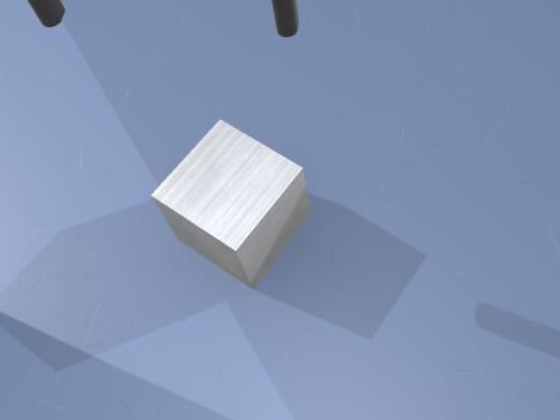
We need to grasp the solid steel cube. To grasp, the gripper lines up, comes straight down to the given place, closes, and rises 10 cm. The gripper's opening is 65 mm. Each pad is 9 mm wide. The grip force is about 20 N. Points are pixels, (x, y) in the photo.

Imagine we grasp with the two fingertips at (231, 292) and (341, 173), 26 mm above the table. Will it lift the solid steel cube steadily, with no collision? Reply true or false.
false
